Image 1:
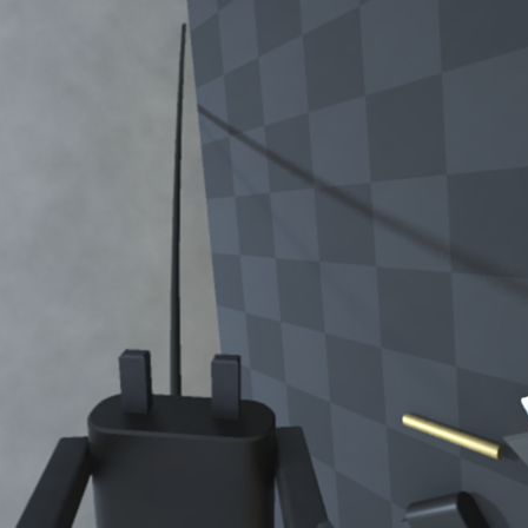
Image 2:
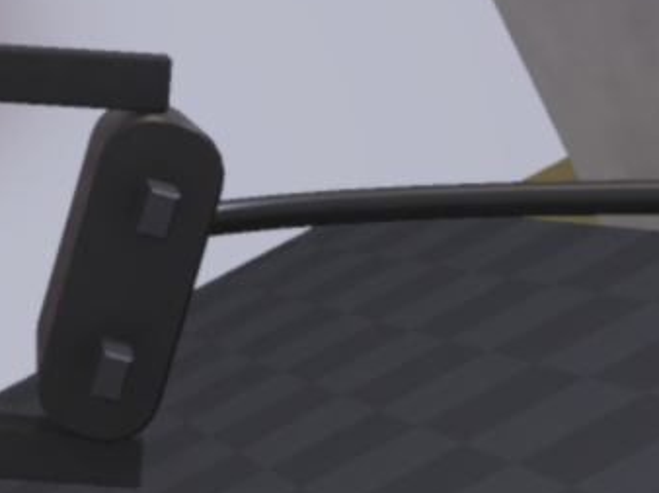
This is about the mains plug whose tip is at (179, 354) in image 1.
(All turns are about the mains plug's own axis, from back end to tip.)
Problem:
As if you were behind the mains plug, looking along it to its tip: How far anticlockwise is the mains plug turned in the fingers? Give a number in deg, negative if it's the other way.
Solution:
+12
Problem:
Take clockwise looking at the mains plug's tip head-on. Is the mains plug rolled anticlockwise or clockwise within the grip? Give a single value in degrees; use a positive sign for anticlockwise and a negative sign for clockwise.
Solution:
-12
